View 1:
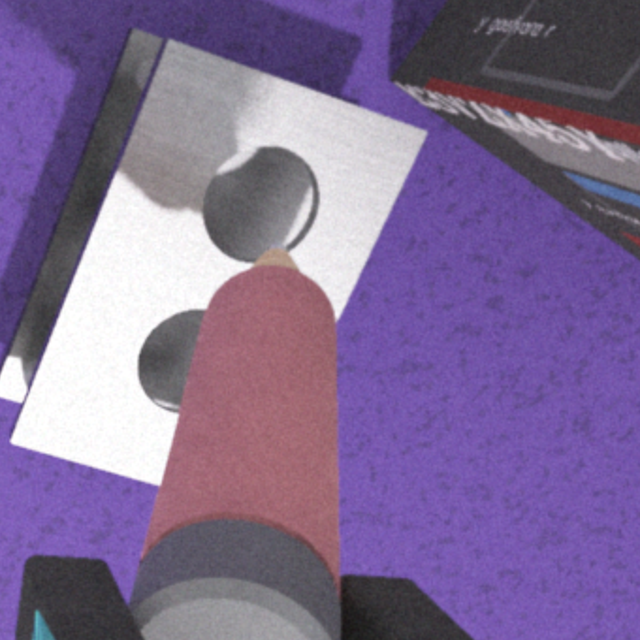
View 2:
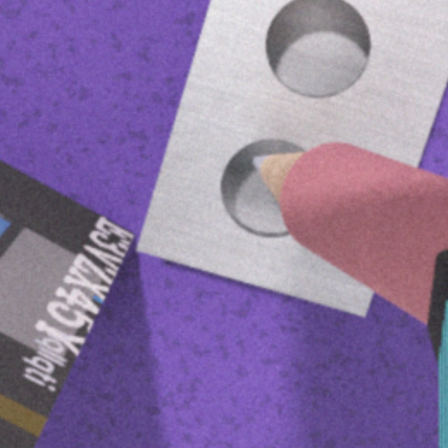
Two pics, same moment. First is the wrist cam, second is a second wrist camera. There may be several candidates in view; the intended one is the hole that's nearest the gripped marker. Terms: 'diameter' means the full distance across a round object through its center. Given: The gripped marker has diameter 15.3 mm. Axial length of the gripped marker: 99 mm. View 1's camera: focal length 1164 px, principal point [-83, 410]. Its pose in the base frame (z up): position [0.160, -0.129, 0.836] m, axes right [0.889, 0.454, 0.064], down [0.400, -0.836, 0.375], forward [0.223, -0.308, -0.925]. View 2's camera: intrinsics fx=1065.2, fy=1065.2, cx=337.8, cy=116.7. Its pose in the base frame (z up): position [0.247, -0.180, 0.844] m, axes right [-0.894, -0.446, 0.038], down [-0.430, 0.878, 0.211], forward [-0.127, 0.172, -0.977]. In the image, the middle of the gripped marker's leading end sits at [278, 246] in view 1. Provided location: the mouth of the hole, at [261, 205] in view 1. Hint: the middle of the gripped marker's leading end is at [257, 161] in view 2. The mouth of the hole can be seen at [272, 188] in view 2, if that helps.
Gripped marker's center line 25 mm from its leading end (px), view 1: [270, 307]
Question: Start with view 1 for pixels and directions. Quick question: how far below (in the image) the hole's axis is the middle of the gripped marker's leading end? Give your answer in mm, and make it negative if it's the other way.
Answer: 5
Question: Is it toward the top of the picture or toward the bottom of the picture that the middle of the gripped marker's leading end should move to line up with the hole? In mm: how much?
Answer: Up, 5 mm
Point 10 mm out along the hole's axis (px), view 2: [270, 206]
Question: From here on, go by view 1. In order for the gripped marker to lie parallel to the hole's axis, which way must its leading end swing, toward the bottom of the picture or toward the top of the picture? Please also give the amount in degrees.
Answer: Down, 4°
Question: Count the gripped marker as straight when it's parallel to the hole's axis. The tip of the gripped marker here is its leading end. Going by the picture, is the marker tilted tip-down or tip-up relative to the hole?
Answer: tip-up
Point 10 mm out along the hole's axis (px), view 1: [286, 221]
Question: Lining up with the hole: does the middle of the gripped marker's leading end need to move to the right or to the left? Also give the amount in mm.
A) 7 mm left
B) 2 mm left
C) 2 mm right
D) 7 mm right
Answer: B
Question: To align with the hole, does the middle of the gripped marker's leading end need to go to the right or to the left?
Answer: Left
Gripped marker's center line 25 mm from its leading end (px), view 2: [315, 189]
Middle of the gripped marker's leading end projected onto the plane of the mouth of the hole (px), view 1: [271, 242]
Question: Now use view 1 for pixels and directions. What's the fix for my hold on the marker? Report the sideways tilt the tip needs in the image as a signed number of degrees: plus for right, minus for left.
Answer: -21°
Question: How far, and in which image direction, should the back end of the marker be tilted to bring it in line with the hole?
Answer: 21° to the right
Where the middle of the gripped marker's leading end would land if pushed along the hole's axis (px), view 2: [258, 157]
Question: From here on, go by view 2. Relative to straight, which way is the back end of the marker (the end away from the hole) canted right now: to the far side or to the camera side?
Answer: Camera side
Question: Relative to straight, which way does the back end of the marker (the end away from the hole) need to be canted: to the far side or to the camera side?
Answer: Far side
